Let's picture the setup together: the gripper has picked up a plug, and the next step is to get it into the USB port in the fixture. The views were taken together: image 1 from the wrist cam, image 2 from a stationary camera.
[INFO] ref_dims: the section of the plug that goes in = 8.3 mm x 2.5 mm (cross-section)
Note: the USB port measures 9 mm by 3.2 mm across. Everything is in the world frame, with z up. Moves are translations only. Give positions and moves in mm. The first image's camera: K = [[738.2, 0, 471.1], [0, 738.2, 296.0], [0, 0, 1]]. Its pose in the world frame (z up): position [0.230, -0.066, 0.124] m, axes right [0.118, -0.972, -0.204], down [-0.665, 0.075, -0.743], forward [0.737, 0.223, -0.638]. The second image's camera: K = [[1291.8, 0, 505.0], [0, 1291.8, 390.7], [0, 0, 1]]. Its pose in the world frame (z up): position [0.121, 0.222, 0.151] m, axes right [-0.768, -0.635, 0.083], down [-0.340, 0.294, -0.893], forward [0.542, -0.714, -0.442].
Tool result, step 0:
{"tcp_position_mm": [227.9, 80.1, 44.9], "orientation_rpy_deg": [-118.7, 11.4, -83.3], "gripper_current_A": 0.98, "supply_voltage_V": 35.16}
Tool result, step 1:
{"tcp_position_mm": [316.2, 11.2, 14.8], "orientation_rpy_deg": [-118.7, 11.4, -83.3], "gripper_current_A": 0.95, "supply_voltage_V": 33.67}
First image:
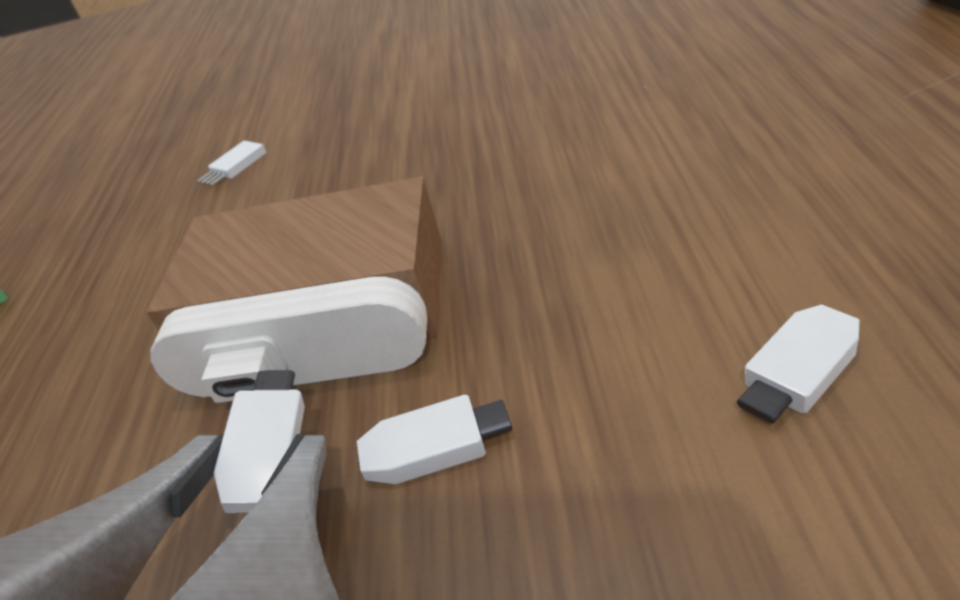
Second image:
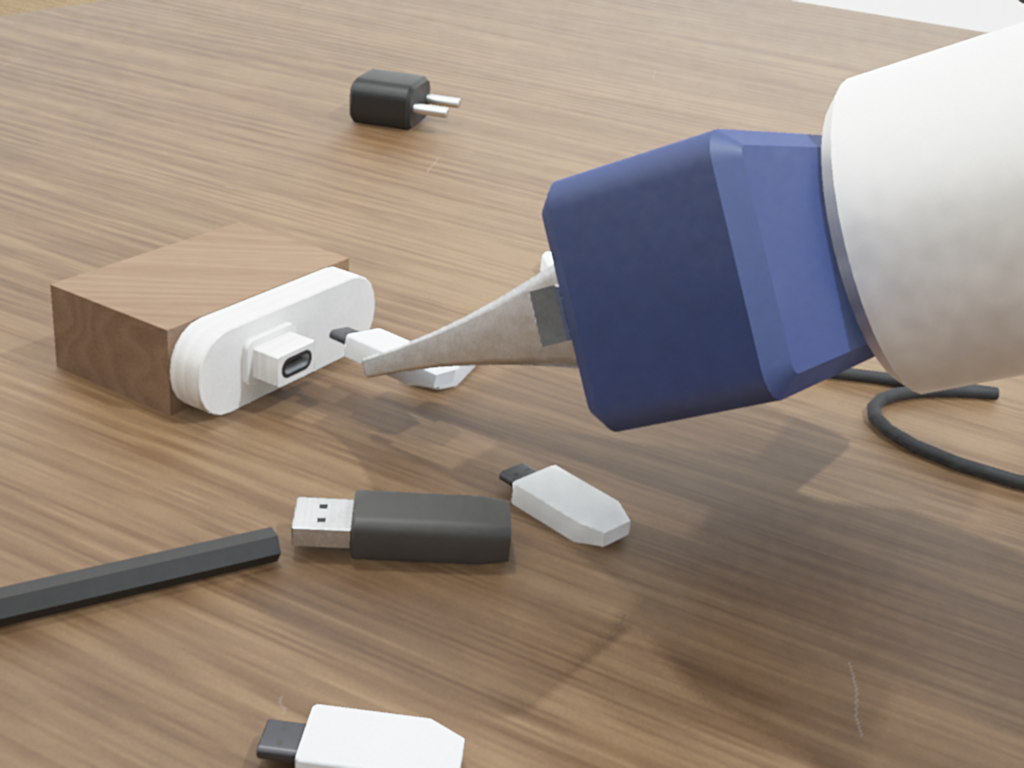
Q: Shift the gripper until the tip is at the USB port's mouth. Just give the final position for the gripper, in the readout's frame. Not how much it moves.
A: [317.5, 24.0, 9.5]
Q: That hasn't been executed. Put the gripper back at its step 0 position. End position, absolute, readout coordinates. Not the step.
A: [227.9, 80.1, 44.9]
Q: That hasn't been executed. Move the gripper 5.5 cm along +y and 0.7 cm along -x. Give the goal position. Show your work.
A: Now at [316.2, 11.2, 14.8]
Move by [-7.0, 55.0, 0.0]
x: 316.2 - 7.0 = 309.2
y: 11.2 + 55.0 = 66.2
z: 14.8 + 0.0 = 14.8
Answer: [309.2, 66.2, 14.8]
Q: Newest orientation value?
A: [-118.7, 11.4, -83.3]
